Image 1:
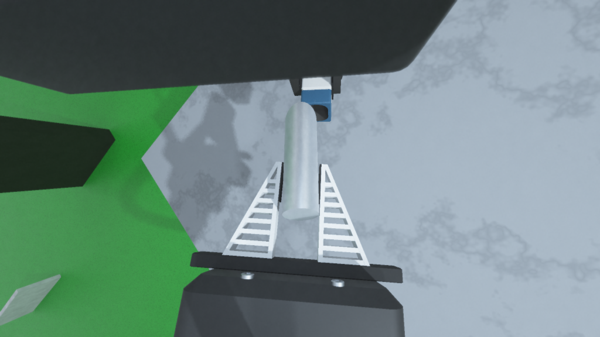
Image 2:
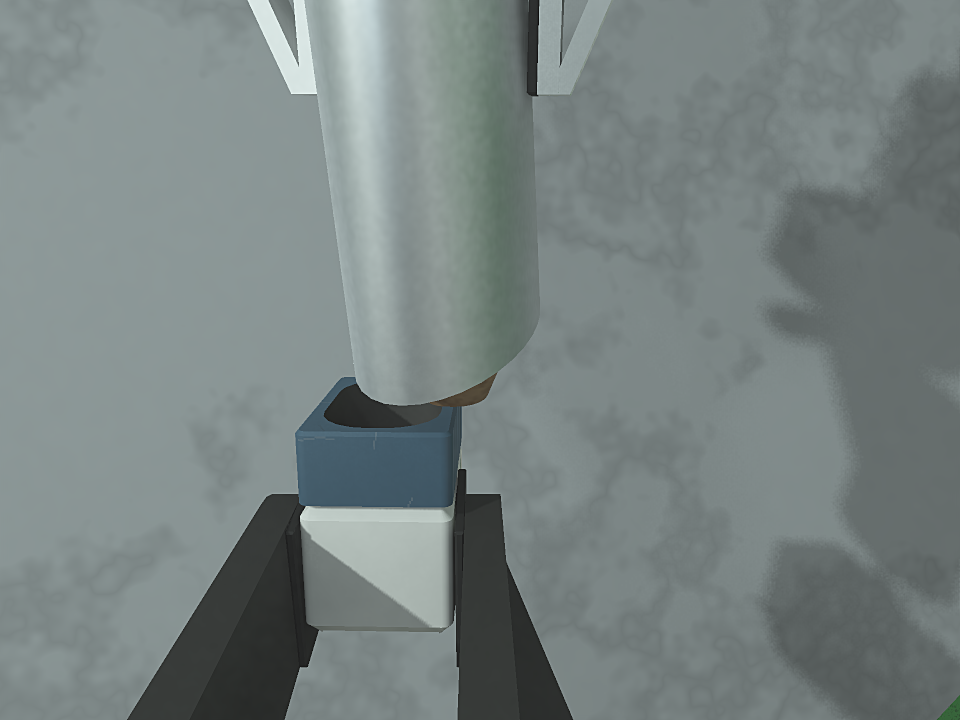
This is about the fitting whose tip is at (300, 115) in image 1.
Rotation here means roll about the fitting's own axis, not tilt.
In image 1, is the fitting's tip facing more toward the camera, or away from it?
away

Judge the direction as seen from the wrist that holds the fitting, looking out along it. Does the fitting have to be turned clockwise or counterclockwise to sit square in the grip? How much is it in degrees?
3 deg counterclockwise
